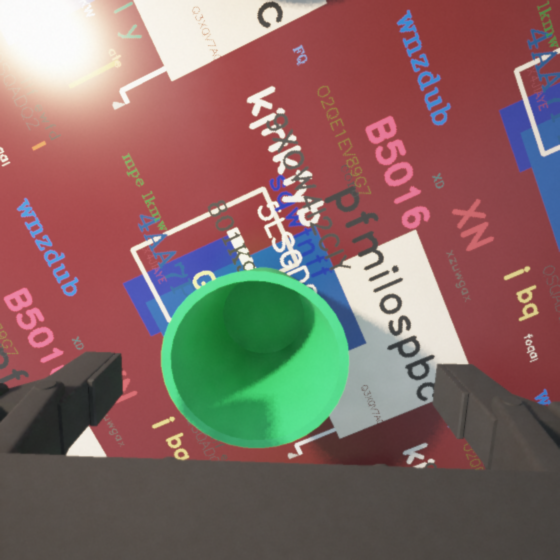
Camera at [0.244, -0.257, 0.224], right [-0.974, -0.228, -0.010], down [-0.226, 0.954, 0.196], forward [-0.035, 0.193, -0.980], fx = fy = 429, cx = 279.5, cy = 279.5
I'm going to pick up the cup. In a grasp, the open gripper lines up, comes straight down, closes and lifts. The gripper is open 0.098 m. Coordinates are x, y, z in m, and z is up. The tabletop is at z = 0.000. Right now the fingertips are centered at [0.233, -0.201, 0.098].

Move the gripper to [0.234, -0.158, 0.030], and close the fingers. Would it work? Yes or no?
No
